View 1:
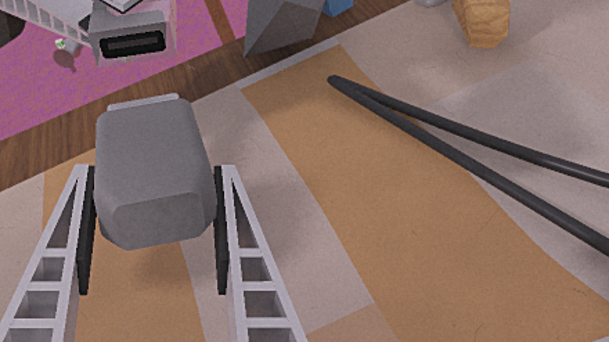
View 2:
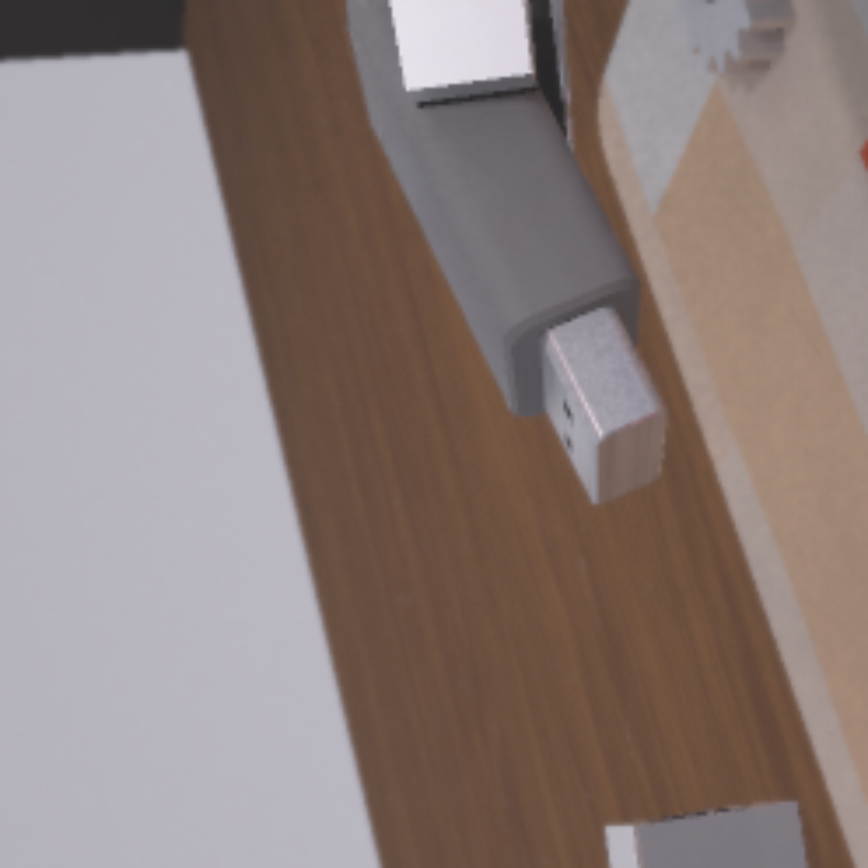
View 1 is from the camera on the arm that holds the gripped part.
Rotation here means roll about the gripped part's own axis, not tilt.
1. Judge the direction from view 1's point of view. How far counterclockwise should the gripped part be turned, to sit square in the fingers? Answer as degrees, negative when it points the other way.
-9
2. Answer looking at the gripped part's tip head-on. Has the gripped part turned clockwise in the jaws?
Yes
